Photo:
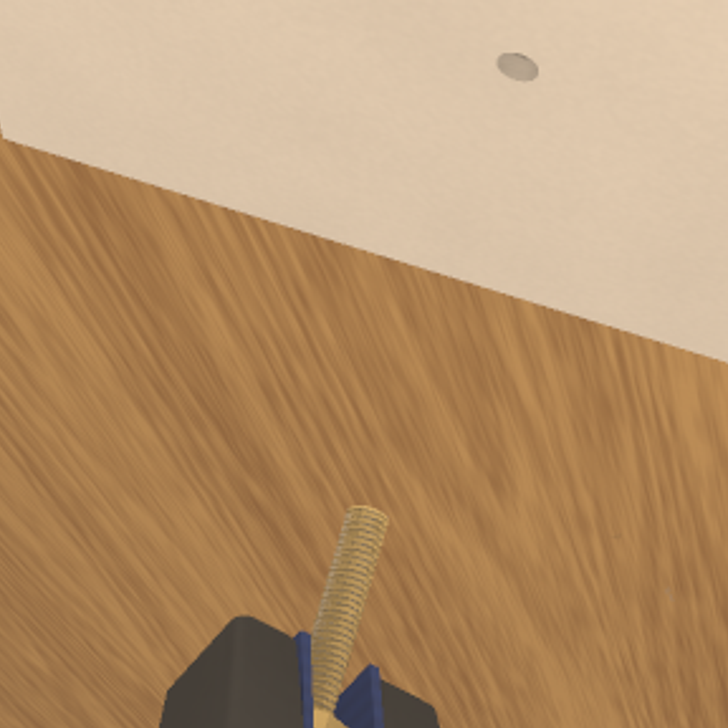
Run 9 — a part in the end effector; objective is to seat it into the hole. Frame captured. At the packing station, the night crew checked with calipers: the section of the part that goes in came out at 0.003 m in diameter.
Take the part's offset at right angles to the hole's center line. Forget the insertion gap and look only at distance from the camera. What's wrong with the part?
Too close to the camera.

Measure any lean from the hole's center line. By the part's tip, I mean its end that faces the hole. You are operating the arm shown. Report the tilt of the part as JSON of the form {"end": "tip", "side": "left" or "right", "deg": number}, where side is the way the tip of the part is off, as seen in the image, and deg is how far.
{"end": "tip", "side": "left", "deg": 5}

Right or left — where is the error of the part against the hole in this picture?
Right

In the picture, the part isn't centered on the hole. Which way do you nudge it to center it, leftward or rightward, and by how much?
Leftward, 1.7 mm
